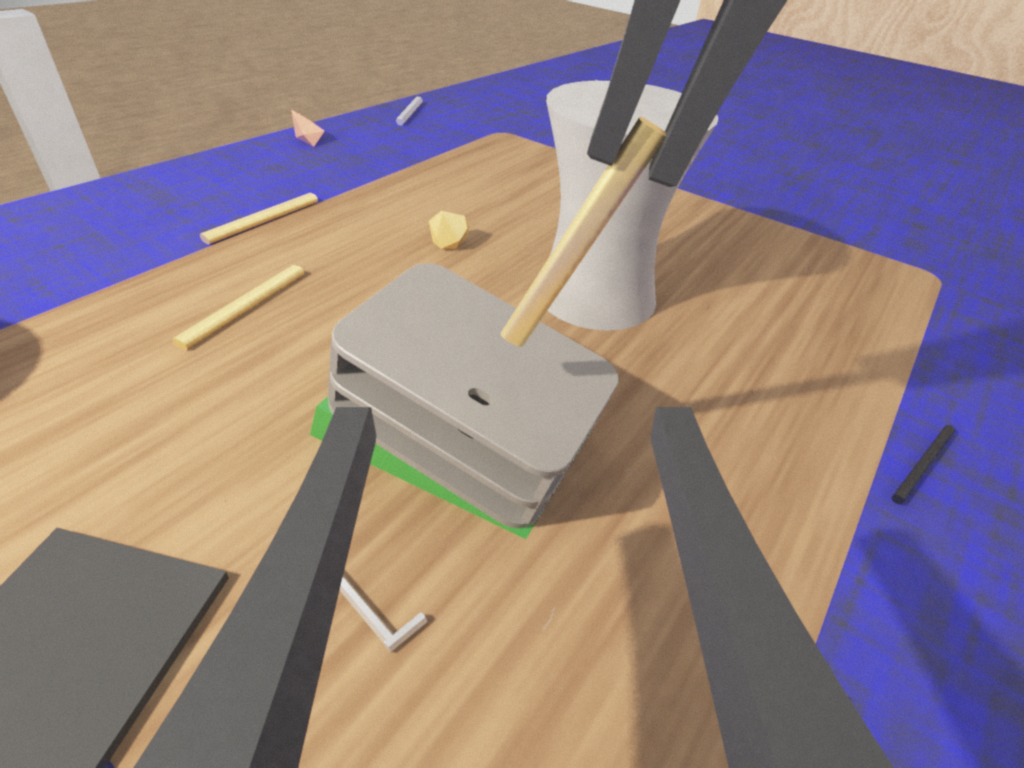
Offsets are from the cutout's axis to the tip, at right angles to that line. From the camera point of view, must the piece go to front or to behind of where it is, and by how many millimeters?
To front, 13.5 mm
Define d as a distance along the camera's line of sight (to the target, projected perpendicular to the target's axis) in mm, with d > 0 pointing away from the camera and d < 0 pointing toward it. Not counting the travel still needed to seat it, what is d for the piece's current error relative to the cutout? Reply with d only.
13.5
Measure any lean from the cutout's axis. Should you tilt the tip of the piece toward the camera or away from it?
away
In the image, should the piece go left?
Yes
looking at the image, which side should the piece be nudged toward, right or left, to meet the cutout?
left
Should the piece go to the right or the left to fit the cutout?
It should go to the left.
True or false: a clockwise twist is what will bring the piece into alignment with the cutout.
True
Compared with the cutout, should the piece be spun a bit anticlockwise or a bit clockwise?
clockwise
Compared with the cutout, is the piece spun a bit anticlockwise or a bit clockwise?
anticlockwise
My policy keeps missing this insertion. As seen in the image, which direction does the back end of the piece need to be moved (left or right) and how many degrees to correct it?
Left, 11 degrees
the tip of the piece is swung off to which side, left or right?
left
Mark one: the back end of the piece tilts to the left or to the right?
right
